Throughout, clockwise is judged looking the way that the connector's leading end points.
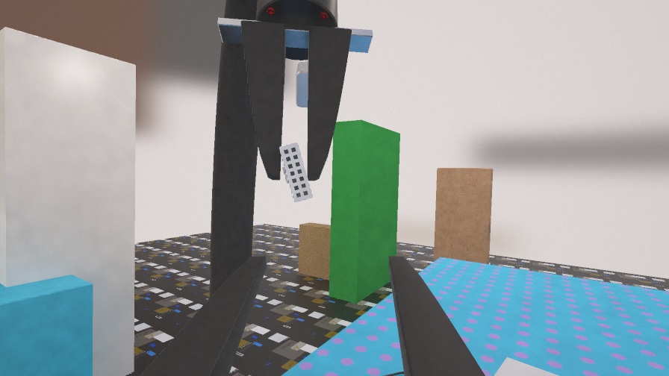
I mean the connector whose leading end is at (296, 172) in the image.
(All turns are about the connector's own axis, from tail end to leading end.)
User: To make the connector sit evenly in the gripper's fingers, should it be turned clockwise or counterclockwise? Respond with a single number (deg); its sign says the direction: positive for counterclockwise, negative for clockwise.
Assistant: 16.9
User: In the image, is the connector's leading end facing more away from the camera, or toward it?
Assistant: toward
